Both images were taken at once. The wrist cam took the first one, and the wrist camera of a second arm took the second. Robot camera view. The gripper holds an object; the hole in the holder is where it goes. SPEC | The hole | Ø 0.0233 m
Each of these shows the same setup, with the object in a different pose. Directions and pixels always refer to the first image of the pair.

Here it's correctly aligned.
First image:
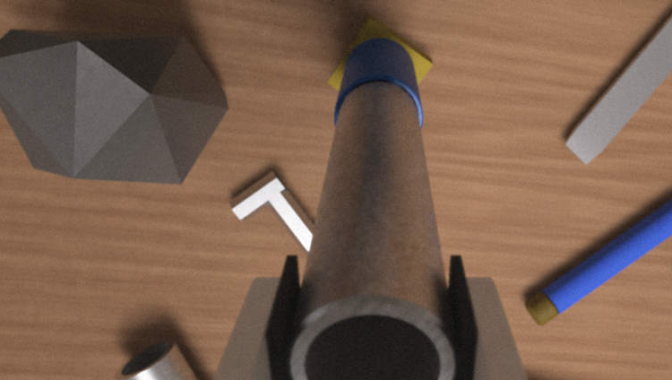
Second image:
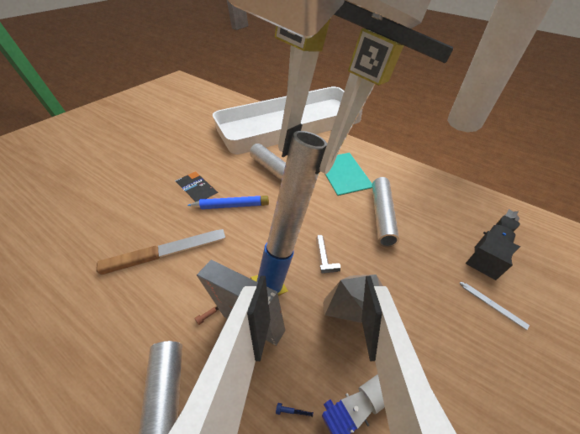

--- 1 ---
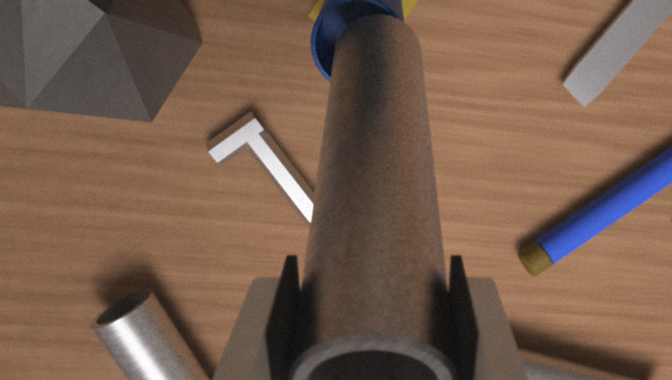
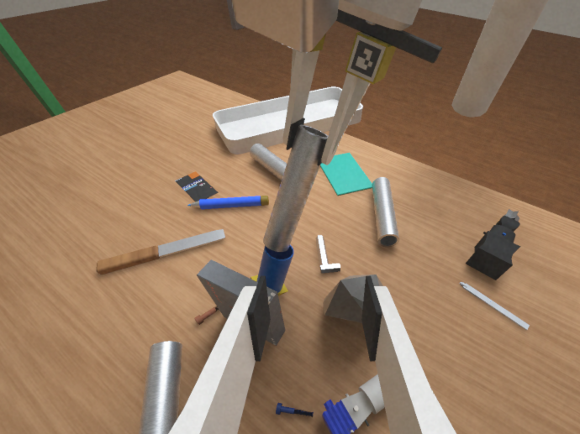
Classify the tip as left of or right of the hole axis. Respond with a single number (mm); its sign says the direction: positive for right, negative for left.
5
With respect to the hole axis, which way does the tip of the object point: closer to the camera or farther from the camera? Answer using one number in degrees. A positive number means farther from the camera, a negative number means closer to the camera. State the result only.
-10
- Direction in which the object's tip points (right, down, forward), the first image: [0.00, -0.67, 0.75]

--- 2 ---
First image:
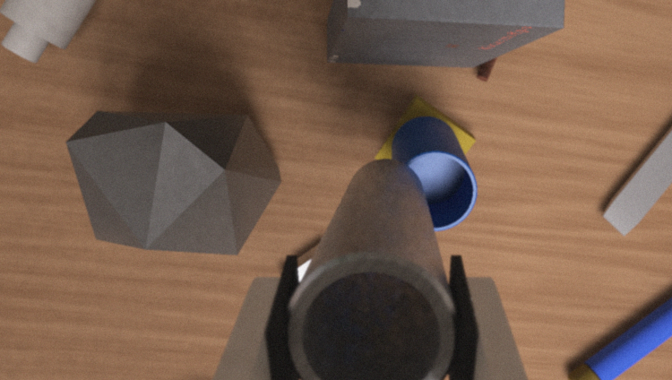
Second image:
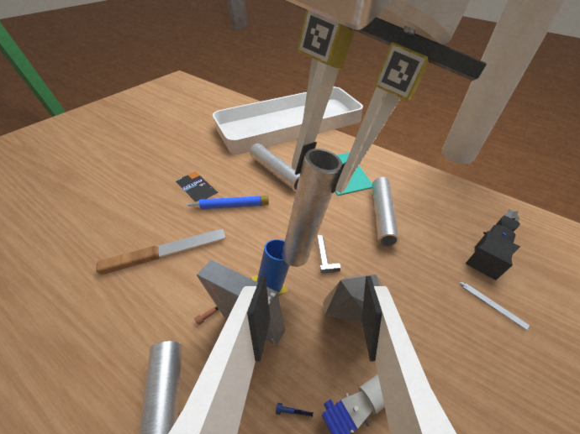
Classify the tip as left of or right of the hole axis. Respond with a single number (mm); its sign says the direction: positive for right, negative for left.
-15
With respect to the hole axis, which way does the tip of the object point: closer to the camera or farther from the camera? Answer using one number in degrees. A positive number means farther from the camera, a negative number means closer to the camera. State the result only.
9
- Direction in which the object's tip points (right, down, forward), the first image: [0.02, -0.20, 0.98]
